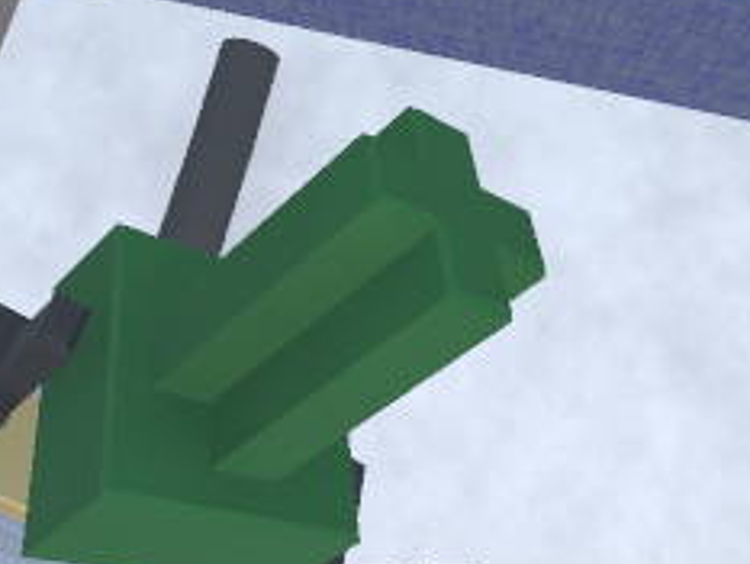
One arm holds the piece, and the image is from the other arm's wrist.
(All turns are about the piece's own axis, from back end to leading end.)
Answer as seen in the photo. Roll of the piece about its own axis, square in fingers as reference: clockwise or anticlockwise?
anticlockwise
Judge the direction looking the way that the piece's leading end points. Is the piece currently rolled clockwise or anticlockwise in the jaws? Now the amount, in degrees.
16.6° clockwise
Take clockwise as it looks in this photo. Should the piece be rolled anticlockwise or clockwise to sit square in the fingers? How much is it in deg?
16.6° clockwise
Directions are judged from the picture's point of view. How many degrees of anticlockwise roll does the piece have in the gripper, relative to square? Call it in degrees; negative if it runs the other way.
16.6
